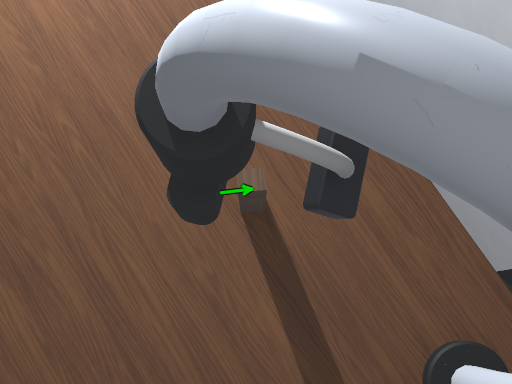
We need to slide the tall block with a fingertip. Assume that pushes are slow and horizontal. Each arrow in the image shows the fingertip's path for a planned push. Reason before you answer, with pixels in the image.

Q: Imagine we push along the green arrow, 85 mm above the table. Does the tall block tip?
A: Center of mass: [251, 191]
Path: [221, 192] to [251, 189]
The push is 85 mm up, and the edge of the base is 14 mm past the center of mass.
Tipping takes table friction over about 0.2, and most tables have more.
Answer: Yes.
